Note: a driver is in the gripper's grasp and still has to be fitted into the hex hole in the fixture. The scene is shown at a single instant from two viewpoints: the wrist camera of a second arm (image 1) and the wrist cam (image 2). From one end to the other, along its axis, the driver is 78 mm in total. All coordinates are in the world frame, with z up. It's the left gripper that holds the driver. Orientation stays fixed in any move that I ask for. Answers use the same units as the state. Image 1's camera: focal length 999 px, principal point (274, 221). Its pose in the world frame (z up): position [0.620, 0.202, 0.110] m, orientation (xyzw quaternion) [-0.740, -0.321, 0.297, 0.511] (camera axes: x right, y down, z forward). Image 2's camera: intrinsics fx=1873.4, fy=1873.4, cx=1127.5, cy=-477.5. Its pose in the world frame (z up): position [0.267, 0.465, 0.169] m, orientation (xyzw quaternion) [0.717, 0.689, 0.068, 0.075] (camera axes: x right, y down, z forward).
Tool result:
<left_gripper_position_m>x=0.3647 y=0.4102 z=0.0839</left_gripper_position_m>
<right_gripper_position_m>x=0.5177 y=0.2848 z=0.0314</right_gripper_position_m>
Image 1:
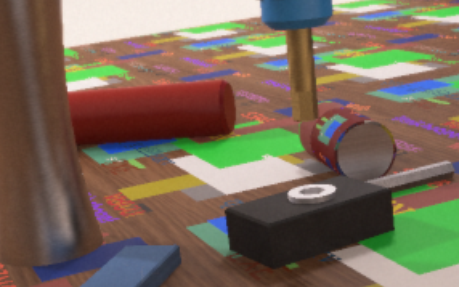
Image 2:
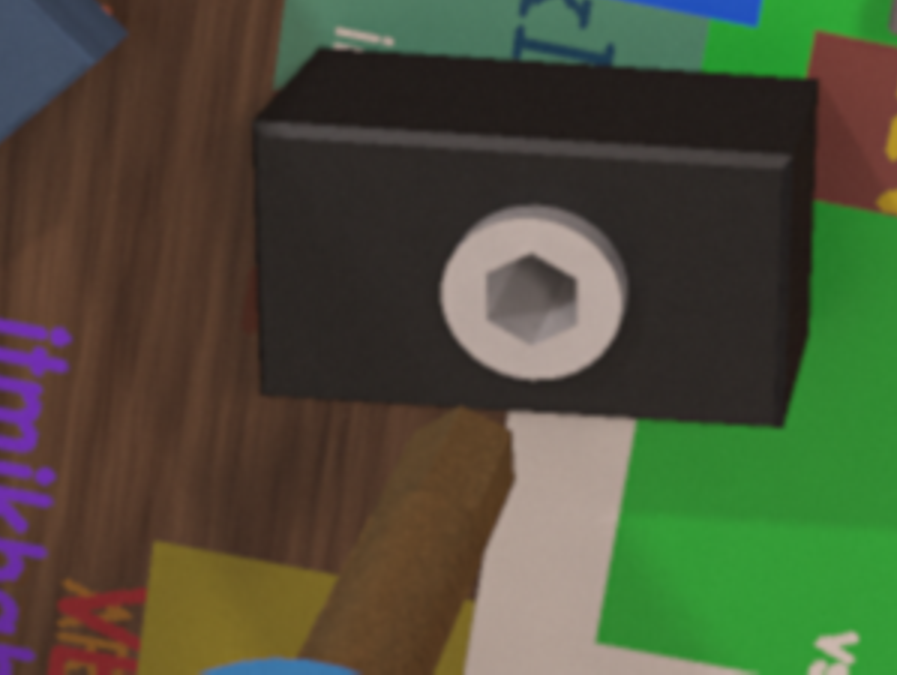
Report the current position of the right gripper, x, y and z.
x=0.5177 y=0.2848 z=0.0314

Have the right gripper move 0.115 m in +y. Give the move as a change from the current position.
x=0.0000 y=0.1150 z=0.0000
